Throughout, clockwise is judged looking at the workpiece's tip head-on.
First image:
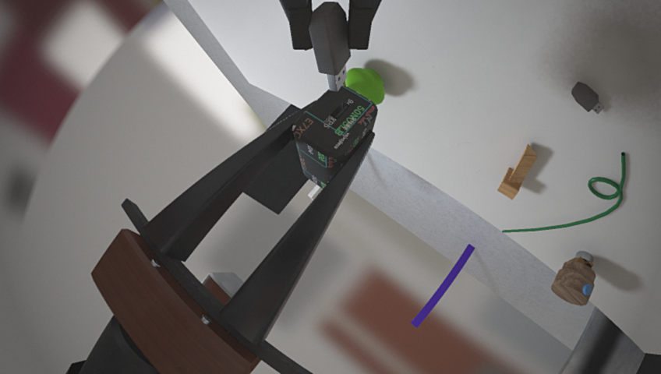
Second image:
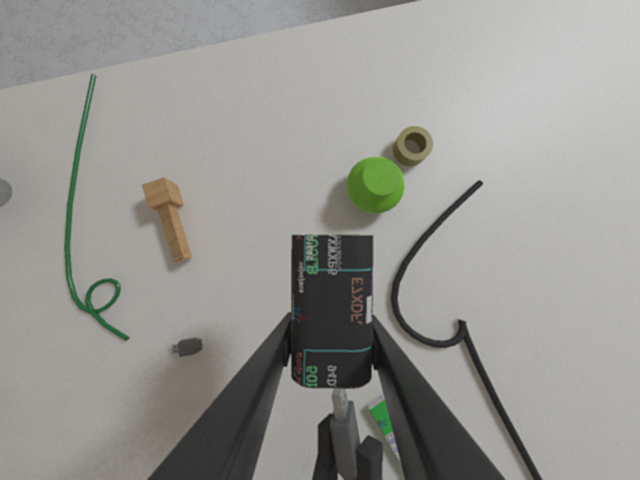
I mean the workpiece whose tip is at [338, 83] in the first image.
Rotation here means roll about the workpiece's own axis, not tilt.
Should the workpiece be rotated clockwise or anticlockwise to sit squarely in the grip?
clockwise

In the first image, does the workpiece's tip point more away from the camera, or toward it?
away

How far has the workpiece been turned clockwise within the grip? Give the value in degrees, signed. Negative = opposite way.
-24.9
